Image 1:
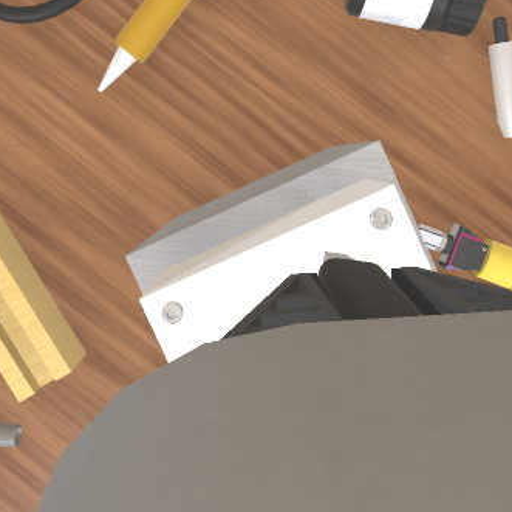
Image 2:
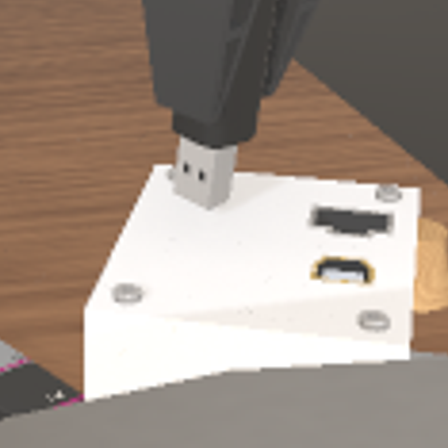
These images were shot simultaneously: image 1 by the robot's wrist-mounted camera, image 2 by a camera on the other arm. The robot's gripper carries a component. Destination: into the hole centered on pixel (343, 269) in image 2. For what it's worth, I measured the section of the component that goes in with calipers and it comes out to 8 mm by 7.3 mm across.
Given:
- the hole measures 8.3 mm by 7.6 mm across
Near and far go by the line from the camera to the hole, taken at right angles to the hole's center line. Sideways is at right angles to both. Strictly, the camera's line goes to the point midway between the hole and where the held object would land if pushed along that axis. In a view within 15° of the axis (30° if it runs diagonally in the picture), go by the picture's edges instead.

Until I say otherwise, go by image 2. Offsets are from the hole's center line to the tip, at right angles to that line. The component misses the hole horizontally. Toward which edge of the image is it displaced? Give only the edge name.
left
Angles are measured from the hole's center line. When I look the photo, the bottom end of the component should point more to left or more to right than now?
right
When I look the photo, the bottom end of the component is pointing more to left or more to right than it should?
left
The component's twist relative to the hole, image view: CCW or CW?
CW
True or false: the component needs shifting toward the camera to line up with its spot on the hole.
True
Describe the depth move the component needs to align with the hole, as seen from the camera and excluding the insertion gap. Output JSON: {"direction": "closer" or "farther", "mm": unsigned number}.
{"direction": "closer", "mm": 20.6}
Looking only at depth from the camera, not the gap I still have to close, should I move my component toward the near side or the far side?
Toward the near side.
